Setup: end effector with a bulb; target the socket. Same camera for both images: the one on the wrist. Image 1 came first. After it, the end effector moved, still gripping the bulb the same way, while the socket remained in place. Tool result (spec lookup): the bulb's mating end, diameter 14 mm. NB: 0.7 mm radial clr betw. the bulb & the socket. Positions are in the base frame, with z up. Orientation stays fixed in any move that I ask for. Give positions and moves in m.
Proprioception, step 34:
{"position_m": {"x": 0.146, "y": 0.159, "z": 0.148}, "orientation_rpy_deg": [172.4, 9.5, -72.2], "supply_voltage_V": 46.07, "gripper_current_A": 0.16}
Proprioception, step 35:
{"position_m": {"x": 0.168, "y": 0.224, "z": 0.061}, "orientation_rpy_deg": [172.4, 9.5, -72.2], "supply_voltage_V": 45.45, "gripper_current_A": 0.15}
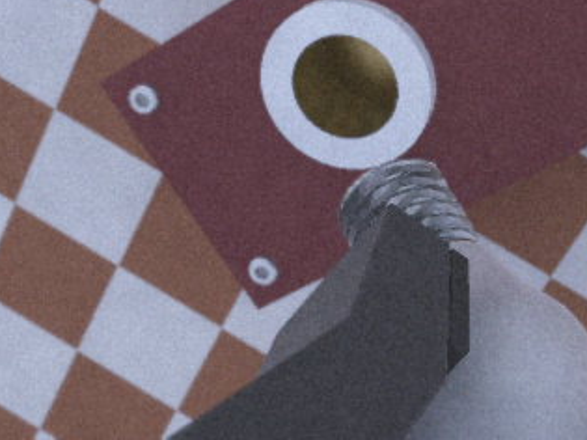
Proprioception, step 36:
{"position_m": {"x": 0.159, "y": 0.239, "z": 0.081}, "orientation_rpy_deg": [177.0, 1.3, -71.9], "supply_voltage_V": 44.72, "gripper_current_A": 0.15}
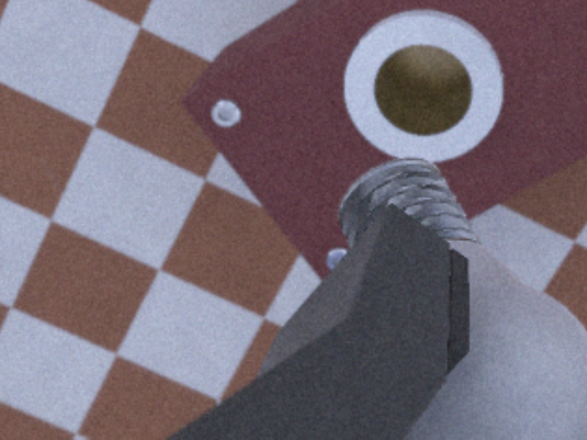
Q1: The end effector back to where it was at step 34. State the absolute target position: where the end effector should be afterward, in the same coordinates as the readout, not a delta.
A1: {"x": 0.146, "y": 0.159, "z": 0.148}
